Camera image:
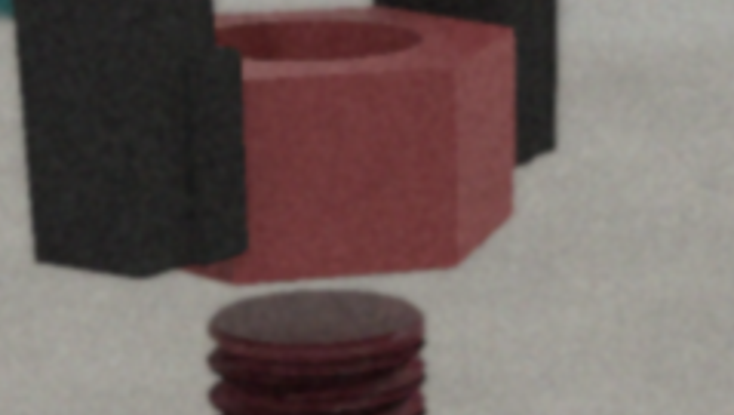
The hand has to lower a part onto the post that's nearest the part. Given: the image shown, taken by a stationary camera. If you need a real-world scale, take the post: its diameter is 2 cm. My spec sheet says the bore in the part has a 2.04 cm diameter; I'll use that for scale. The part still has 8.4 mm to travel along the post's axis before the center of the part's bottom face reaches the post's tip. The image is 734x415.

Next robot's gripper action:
Move the part 0.6 mm right and 4.0 mm to the far side. Then slide it straight on.
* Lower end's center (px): [307, 233]
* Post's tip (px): [316, 314]
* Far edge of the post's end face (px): [315, 288]
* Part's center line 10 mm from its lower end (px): [305, 120]
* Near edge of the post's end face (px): [316, 343]
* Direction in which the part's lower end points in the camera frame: [-0.01, 0.98, 0.17]
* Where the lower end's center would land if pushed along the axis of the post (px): [309, 327]
